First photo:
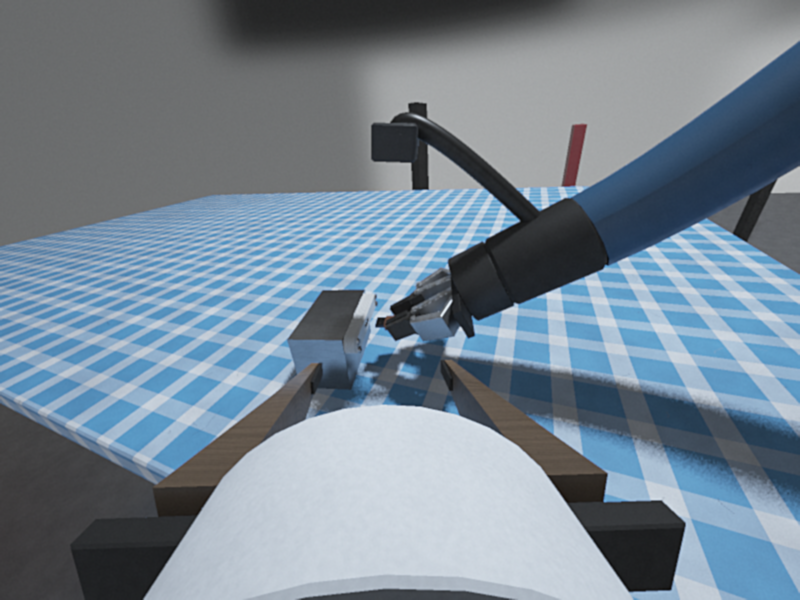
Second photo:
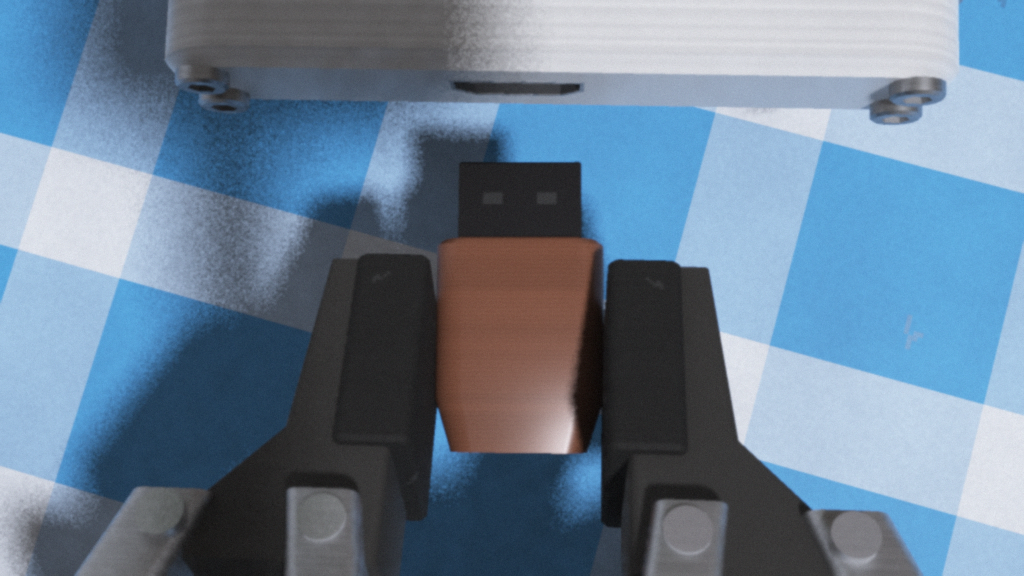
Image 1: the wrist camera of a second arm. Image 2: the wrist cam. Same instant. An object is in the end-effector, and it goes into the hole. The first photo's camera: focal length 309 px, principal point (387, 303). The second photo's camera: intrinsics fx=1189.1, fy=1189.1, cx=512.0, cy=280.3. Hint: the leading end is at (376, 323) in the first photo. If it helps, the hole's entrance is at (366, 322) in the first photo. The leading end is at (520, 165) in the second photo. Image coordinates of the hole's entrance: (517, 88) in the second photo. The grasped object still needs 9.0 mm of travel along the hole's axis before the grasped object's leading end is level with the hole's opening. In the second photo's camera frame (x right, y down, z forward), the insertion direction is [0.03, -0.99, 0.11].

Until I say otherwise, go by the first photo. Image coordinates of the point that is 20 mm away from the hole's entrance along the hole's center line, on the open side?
(387, 322)
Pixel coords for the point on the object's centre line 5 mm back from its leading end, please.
(381, 323)
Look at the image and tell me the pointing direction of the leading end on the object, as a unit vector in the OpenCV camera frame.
[-0.99, 0.02, 0.15]
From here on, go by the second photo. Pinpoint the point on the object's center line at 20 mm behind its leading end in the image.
(519, 337)
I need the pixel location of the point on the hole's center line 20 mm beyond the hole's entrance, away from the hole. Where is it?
(512, 258)
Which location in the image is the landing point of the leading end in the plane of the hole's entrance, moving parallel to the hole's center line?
(523, 90)
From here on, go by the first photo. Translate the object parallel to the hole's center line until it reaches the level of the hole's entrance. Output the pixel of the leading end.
(367, 323)
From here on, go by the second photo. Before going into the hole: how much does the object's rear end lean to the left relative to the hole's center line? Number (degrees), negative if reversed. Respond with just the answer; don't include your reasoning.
-1
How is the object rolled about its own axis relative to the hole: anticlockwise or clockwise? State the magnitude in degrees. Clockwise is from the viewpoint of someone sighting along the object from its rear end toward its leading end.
0°
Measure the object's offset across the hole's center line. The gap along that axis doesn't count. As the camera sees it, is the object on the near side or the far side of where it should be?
the far side
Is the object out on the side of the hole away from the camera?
Yes
